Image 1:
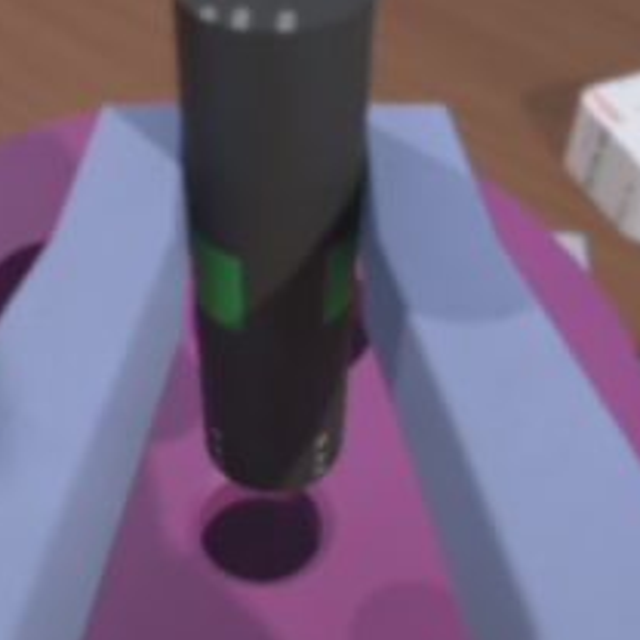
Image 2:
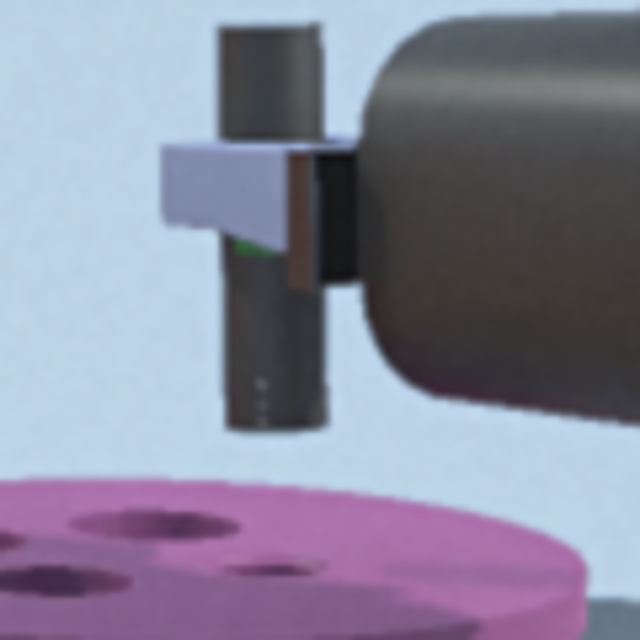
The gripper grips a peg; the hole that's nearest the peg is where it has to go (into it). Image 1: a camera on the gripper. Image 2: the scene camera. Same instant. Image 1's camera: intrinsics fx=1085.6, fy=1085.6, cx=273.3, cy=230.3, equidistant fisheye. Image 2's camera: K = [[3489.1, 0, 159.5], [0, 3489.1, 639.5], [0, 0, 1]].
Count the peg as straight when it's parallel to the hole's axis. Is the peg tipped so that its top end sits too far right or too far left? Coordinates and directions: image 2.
left

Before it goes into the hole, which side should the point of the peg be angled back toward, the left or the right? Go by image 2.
It should be angled back toward the left.
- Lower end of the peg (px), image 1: [273, 435]
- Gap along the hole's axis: 2.0 cm

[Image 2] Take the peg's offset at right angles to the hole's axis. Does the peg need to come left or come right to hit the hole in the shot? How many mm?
Left, 1 mm
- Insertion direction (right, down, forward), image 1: [-0.03, 0.69, 0.72]
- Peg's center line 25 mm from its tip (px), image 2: [273, 250]
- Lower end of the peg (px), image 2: [276, 427]
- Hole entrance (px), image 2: [266, 564]
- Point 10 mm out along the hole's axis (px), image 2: [268, 495]
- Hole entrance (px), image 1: [260, 521]

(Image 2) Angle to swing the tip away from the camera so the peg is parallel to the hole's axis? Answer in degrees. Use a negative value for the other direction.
1
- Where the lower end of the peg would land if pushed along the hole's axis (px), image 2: [272, 563]
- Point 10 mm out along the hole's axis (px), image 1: [262, 479]
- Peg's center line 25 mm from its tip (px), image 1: [273, 274]
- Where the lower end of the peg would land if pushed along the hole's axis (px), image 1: [269, 521]
